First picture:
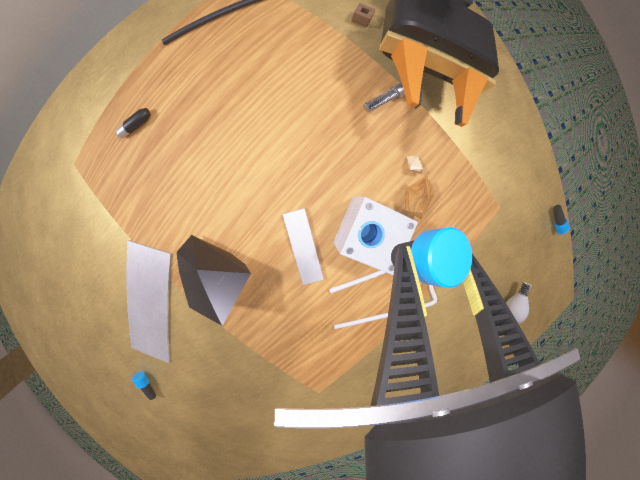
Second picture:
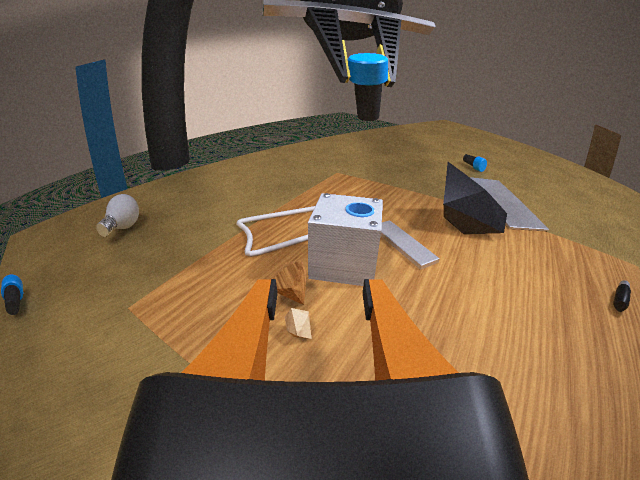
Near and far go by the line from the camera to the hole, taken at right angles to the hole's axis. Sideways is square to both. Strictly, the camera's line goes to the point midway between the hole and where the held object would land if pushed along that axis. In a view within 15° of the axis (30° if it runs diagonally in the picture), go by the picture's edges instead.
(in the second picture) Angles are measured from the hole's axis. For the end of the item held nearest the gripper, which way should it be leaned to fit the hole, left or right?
right

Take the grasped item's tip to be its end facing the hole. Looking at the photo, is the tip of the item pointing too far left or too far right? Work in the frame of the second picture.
It's pointing too far right.

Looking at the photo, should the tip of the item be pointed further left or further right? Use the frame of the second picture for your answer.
It should be pointed further left.

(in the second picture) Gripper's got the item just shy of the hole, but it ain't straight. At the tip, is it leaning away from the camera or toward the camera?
Away

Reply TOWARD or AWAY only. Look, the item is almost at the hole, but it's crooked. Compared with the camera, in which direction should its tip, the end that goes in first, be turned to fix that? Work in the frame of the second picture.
TOWARD
